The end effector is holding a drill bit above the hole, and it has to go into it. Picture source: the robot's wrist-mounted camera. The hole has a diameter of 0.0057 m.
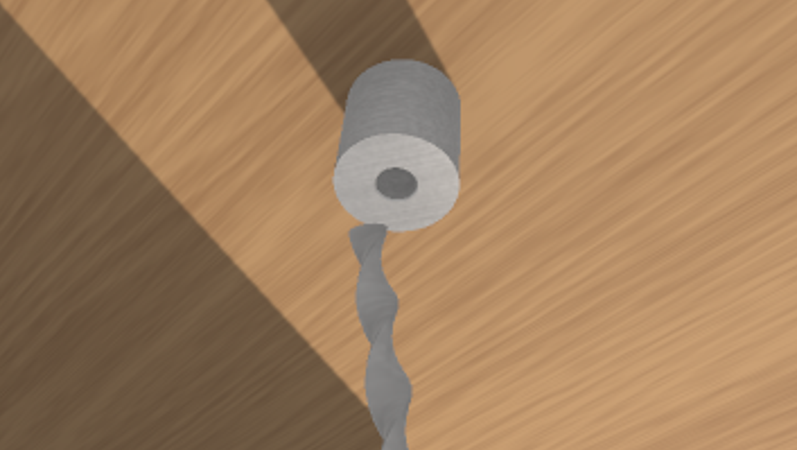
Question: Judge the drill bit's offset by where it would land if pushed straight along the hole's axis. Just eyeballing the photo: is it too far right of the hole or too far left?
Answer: It's too far left.
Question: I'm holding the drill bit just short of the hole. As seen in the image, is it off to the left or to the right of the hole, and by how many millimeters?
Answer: To the left, 3.0 mm
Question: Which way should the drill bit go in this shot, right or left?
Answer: It should go right.
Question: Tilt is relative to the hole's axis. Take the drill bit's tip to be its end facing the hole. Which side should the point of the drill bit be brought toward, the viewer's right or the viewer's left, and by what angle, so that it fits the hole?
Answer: The viewer's right, 10°
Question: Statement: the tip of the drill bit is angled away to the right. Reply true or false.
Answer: false
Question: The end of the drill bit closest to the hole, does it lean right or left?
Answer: It leans left.
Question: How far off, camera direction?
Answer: 1.7 mm too close to the camera.
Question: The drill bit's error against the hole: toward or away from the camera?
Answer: Toward
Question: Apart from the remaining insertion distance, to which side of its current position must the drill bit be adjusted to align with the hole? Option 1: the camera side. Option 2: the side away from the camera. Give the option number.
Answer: 2
